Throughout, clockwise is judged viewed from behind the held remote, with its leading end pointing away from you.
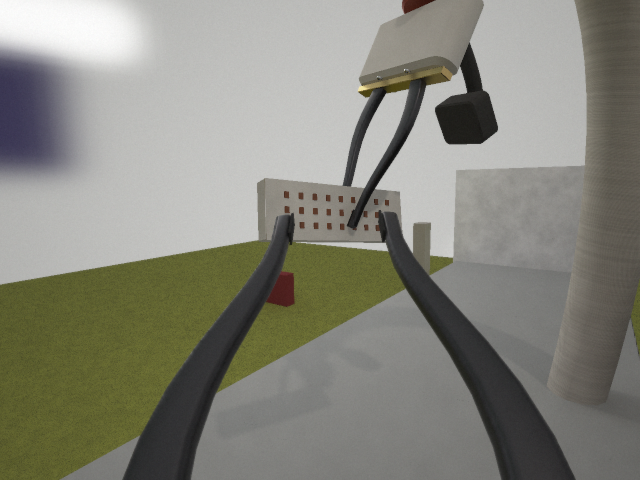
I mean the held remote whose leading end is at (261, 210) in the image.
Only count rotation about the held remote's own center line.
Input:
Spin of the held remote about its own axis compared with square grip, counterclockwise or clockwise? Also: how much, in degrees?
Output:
17 degrees clockwise

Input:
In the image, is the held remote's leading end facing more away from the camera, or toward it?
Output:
Toward

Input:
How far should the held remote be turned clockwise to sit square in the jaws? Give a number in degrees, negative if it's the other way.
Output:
-17
